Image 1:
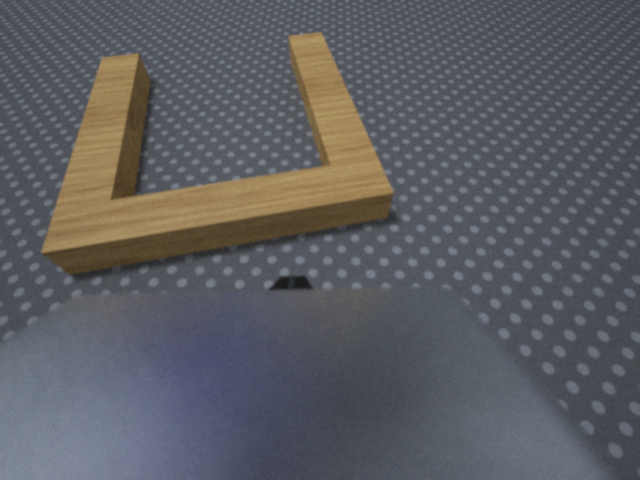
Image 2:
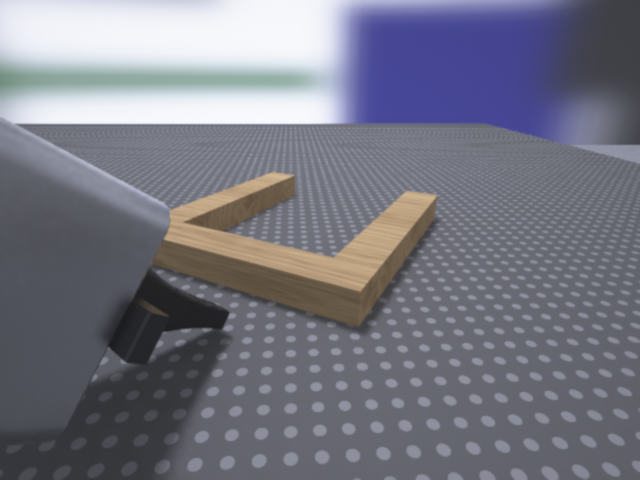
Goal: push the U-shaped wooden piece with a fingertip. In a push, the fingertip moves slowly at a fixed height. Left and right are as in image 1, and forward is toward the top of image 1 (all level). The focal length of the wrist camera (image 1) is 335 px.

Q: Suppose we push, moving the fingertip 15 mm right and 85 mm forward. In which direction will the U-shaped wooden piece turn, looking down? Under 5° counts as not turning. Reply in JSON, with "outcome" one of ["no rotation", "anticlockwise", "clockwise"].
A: {"outcome": "anticlockwise"}

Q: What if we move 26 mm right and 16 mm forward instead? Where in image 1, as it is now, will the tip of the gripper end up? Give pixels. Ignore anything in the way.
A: [354, 251]

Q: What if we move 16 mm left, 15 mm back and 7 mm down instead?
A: [252, 326]

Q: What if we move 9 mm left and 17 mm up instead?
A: [266, 263]
